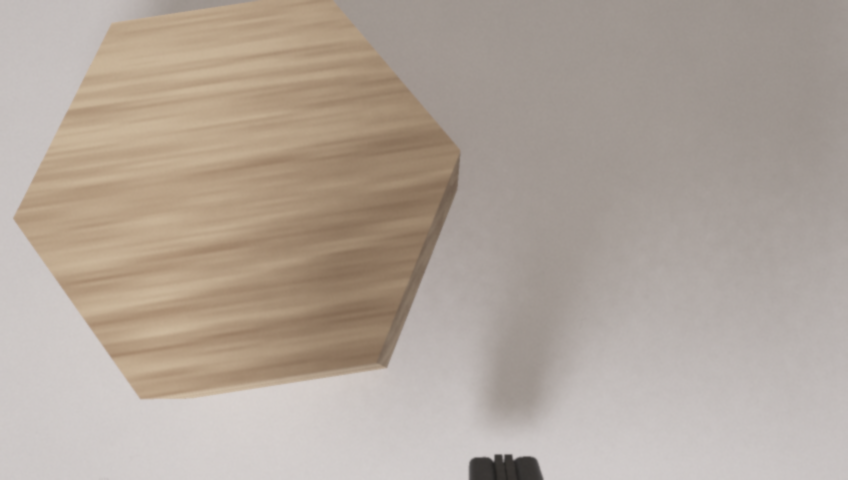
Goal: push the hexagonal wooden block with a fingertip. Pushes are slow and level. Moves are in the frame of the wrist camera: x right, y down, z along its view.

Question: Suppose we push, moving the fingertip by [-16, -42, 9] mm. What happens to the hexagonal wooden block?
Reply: It slides, and turns counterclockwise by about 15° (seen from above).

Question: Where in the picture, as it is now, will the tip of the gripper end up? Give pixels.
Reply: [404, 218]
